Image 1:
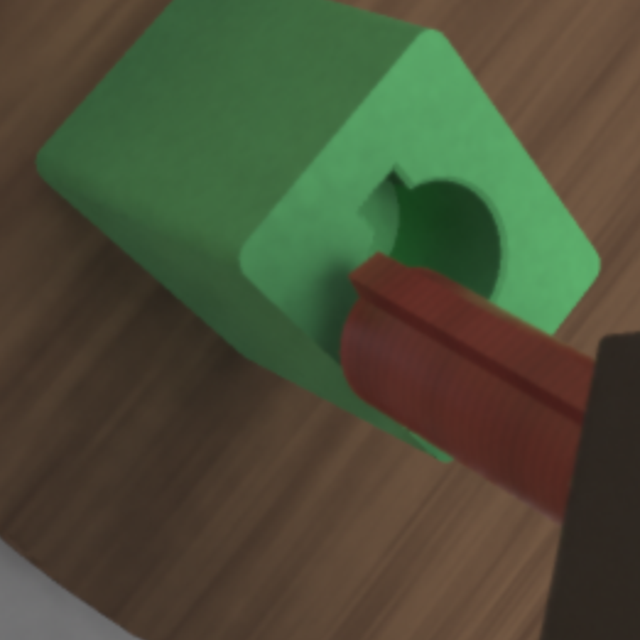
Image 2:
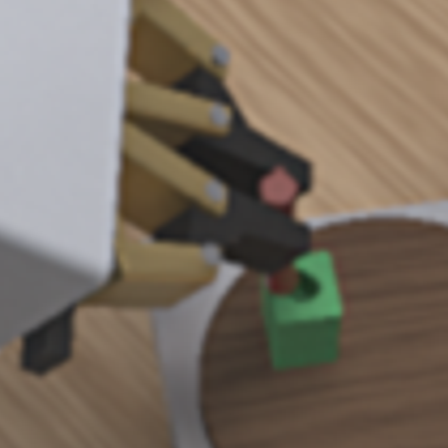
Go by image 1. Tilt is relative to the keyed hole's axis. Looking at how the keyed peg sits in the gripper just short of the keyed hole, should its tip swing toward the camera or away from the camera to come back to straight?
Its tip should swing 3° away from the camera.
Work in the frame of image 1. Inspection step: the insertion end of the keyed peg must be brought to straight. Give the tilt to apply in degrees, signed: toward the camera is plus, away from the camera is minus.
-3°
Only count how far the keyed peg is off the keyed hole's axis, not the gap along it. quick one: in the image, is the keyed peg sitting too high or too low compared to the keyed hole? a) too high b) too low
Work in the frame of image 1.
b
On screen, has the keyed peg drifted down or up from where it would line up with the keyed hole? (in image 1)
Down
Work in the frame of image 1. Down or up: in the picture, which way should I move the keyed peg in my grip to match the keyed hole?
up
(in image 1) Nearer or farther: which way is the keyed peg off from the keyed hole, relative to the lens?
Nearer
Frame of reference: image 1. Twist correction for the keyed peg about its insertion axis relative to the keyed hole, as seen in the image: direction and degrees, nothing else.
counterclockwise 12°
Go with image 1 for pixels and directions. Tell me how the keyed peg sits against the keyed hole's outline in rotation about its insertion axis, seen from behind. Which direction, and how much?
Clockwise, 12 degrees
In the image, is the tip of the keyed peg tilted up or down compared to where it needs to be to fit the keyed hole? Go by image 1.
up
